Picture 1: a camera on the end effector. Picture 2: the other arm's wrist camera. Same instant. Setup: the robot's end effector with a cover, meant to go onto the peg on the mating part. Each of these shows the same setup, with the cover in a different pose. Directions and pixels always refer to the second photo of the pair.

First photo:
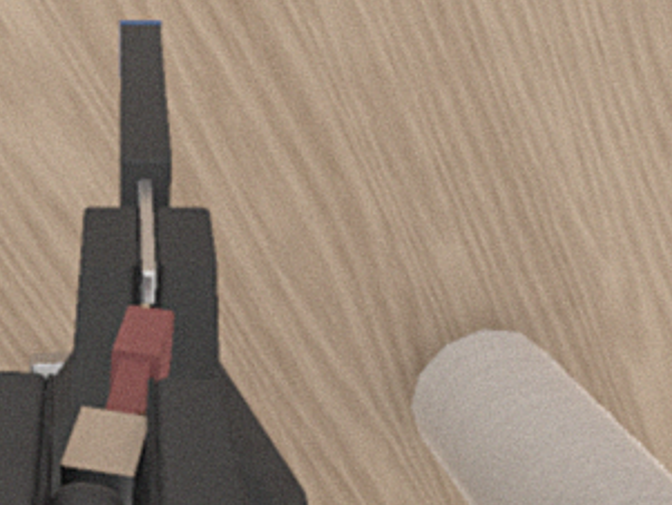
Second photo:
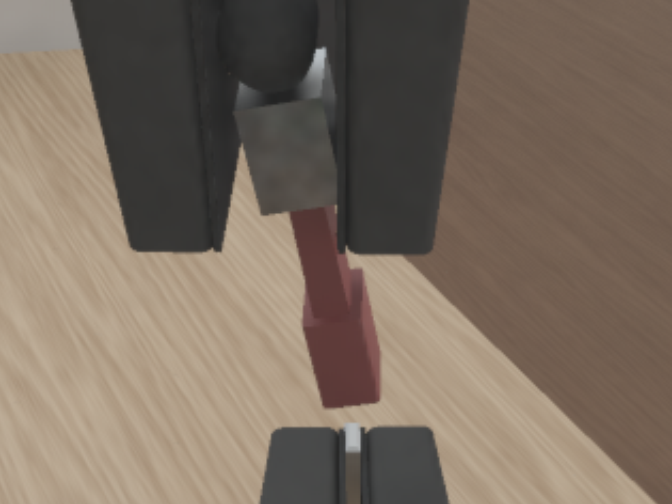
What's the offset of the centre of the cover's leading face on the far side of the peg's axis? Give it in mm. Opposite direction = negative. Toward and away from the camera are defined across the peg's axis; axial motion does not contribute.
-2.3
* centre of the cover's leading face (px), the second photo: [352, 379]

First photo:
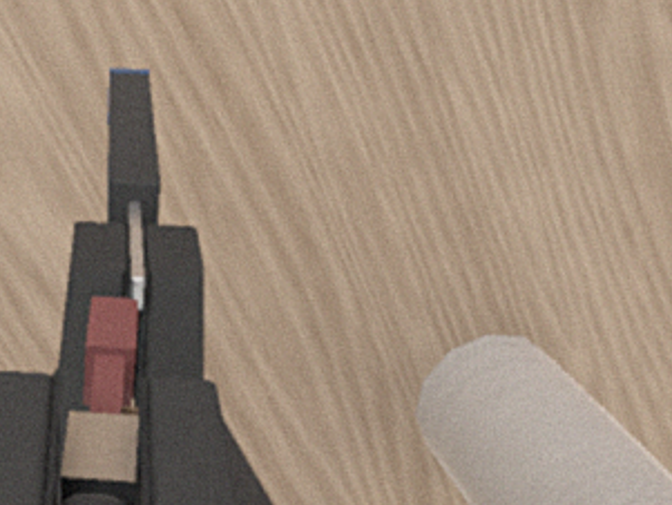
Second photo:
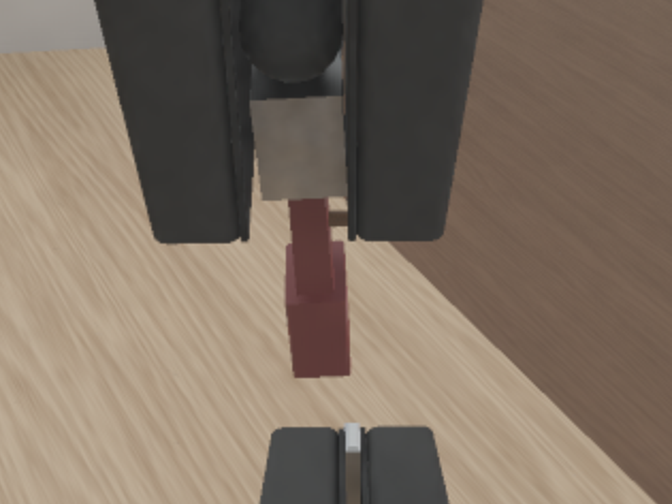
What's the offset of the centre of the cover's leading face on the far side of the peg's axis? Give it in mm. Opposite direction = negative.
0.7
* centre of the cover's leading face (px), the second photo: [322, 347]
